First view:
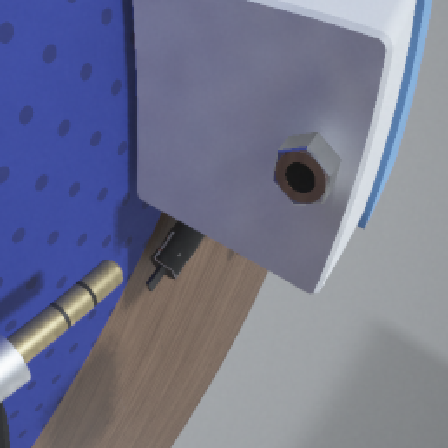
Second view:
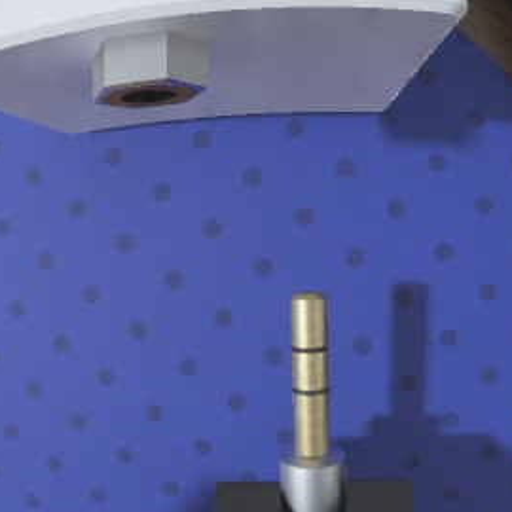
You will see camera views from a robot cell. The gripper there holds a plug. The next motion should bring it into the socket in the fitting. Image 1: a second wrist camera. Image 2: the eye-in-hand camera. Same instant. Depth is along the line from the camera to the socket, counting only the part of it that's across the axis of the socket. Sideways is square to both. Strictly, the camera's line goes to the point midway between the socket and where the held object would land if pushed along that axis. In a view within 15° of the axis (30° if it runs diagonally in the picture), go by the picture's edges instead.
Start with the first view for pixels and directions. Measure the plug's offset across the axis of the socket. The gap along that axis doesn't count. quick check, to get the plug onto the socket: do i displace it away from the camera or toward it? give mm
toward the camera, 28.7 mm

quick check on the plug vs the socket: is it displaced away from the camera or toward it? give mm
away from the camera, 28.7 mm
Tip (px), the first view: (114, 269)
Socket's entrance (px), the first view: (300, 177)
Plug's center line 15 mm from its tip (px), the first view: (65, 311)
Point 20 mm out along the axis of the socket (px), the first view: (257, 235)
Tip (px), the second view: (308, 292)
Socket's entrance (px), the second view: (149, 96)
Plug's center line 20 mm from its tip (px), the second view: (311, 404)
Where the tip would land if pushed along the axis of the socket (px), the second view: (304, 123)
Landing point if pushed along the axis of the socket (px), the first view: (190, 198)

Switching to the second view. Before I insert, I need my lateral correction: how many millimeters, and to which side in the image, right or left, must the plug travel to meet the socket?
21.9 mm, left

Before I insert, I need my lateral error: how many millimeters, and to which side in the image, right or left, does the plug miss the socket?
21.9 mm, right
